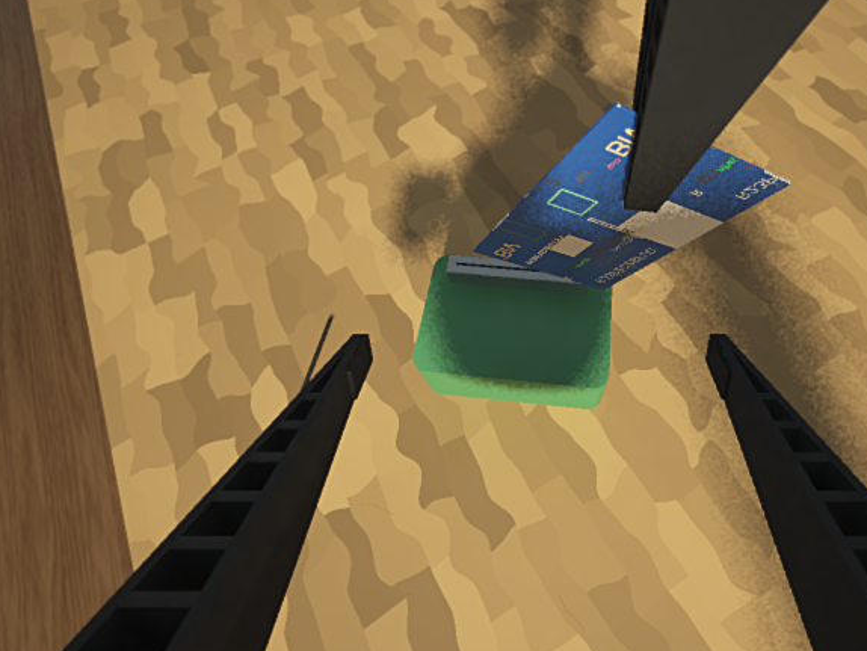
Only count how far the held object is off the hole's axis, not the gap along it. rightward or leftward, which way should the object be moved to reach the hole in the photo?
leftward
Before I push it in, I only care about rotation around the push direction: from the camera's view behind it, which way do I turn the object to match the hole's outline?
Clockwise
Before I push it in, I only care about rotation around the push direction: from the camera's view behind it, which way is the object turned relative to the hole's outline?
Counterclockwise
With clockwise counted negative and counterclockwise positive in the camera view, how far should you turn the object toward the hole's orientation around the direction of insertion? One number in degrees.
-2°
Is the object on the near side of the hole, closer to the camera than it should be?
Yes
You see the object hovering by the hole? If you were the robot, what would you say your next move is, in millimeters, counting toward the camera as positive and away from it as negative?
-18.2 mm
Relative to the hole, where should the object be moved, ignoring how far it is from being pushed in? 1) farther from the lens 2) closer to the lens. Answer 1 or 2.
1
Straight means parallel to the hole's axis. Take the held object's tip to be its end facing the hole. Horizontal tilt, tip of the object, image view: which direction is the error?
Left
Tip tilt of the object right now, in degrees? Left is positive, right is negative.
+28°
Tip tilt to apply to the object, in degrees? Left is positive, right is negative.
-28°
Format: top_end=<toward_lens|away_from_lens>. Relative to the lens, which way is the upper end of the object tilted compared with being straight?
top_end=toward_lens
